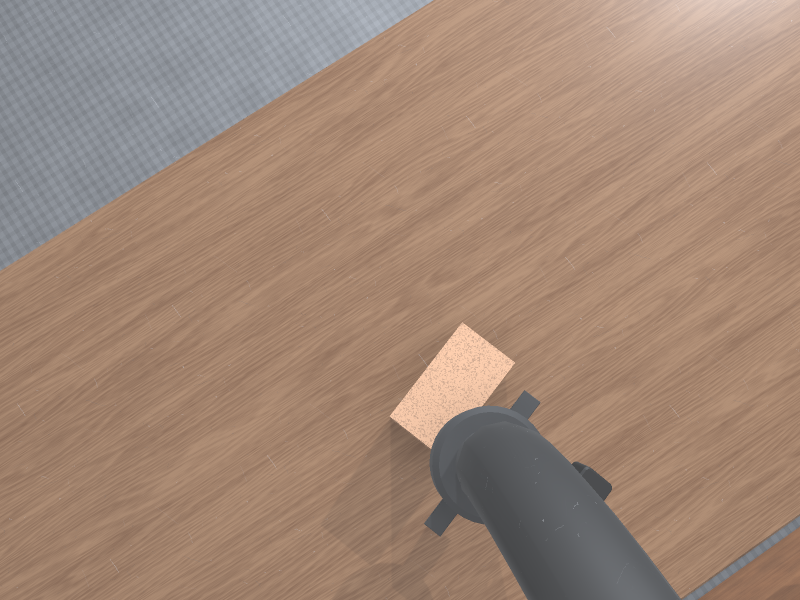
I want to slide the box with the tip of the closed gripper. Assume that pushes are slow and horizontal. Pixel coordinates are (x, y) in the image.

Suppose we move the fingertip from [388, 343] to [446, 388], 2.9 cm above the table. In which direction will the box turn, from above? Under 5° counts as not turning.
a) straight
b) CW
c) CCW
a
